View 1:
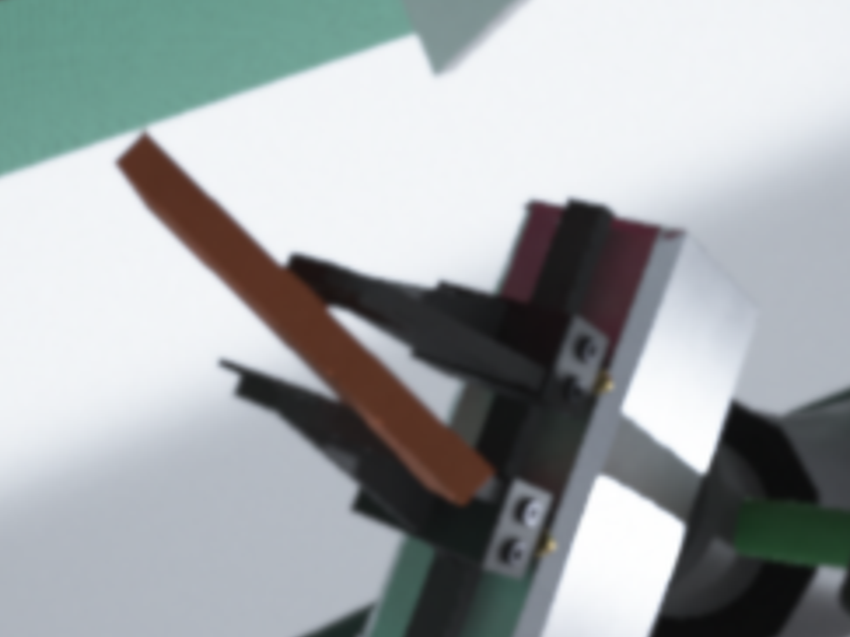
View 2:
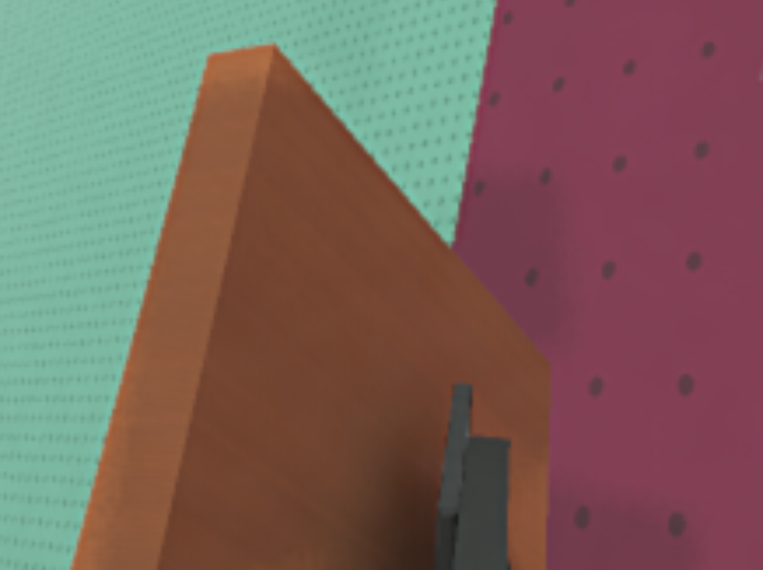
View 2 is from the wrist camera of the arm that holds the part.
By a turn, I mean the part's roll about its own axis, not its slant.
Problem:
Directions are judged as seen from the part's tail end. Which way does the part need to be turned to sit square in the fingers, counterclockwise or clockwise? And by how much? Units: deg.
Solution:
23° clockwise

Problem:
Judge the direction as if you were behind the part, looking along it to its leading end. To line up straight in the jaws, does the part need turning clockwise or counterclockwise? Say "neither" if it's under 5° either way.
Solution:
clockwise

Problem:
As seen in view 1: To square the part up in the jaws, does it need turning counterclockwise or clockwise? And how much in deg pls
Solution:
23° counterclockwise
